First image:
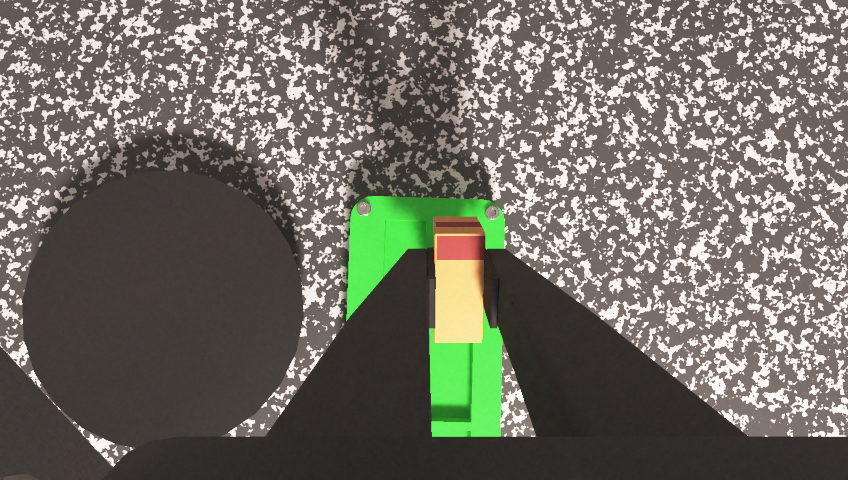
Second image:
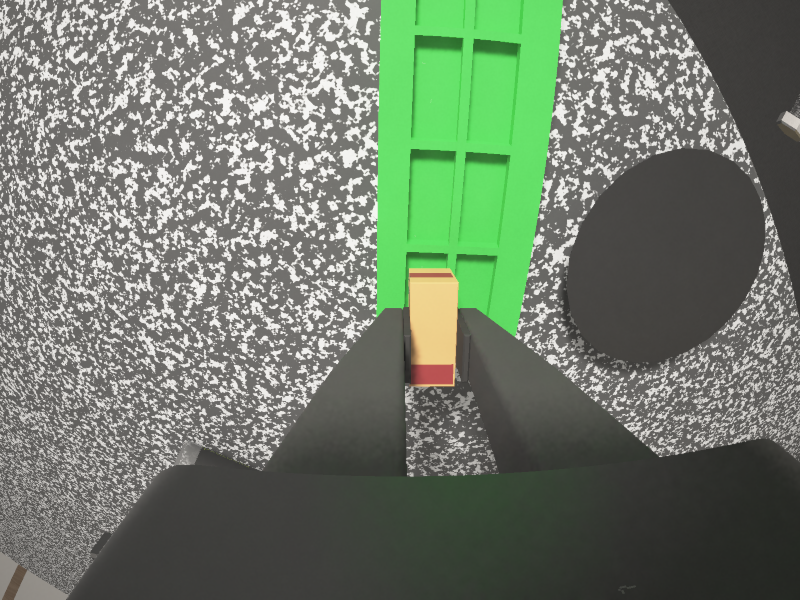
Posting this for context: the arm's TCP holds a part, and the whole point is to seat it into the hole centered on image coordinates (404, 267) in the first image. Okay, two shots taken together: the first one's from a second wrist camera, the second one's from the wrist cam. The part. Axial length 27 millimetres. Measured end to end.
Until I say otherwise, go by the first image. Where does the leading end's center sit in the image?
(454, 265)
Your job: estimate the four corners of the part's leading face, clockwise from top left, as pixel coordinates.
(433, 216), (476, 216), (474, 311), (432, 311)
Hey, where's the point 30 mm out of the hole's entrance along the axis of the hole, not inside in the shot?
(402, 267)
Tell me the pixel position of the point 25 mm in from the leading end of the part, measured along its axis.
(458, 287)
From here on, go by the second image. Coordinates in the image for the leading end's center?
(428, 314)
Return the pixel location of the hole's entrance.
(472, 295)
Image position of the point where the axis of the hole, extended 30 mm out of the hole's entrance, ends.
(481, 336)
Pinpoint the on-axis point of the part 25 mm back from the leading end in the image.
(432, 334)
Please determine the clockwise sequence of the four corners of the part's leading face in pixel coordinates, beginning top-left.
(408, 268), (449, 268), (447, 358), (408, 359)
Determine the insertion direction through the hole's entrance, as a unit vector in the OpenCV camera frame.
[0.02, -0.52, 0.85]
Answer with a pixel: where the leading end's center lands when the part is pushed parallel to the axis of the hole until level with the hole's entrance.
(427, 296)
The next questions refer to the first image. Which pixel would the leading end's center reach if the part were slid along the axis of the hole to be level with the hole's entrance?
(451, 265)
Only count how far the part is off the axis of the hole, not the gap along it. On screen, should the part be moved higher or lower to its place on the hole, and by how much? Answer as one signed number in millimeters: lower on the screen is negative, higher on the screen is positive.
-0.8 mm
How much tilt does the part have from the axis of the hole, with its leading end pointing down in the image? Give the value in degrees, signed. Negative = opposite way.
-17
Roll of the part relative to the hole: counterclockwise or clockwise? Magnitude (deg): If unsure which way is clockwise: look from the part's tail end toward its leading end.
Counterclockwise, 2°
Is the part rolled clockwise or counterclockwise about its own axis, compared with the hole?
Counterclockwise
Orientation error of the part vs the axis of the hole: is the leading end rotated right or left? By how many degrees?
Right, 1°
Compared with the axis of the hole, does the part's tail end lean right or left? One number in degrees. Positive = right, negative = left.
-1
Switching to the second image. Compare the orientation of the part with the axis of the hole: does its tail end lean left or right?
Right
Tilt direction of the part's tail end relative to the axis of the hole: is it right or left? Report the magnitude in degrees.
Right, 4°
